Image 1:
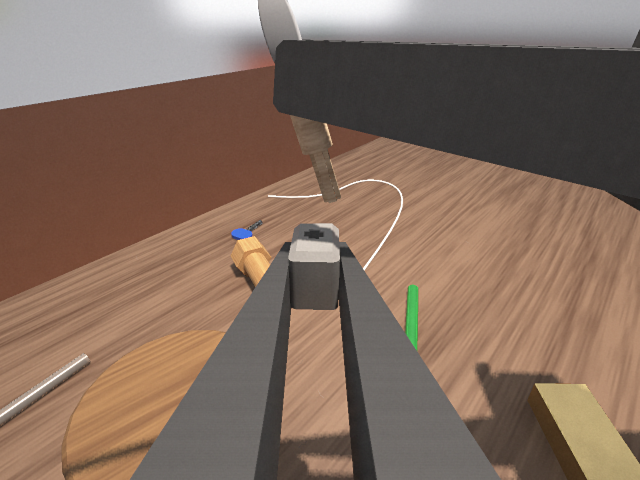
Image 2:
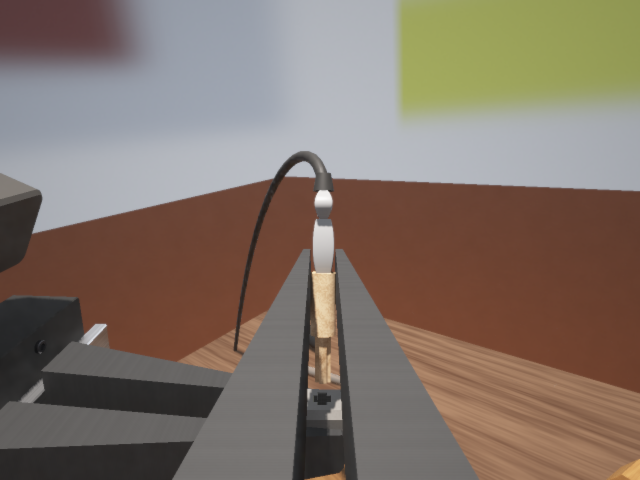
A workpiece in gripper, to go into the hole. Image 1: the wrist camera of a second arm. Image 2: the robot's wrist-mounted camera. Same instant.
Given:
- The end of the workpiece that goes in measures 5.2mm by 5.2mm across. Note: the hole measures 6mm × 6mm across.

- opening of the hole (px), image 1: (314, 233)
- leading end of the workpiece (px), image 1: (332, 199)
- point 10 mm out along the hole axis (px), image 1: (314, 204)
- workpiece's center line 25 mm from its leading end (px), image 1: (307, 117)
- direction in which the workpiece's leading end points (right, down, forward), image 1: [0.29, 0.86, 0.42]
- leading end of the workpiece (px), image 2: (322, 381)
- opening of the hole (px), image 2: (322, 398)
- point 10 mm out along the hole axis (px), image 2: (321, 374)
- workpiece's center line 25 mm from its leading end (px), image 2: (323, 307)
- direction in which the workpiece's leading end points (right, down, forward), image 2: [0.00, 1.00, 0.00]
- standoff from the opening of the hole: 11.8 mm
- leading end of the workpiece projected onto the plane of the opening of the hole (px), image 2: (322, 409)
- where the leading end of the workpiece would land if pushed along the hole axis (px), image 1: (332, 233)

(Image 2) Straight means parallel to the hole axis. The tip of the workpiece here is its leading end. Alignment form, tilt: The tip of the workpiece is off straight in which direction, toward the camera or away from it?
The tip is off straight by 17° toward the camera.

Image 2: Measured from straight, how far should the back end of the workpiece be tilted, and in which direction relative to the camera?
17°, toward the camera

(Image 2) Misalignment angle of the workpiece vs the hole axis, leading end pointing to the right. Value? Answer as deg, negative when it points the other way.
-1

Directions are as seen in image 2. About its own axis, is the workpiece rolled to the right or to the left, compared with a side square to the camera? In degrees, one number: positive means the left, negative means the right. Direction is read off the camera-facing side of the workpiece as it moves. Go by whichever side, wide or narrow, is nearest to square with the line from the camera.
0

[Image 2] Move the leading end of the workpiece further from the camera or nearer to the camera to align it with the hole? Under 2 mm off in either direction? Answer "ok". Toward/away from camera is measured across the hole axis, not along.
further

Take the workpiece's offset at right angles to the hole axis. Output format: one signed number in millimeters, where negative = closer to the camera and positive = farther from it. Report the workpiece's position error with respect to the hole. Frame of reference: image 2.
-5.7

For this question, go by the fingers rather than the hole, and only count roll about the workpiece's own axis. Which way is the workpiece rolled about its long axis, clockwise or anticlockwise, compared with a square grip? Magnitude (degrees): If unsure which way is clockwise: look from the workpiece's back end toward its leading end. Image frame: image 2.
0 degrees
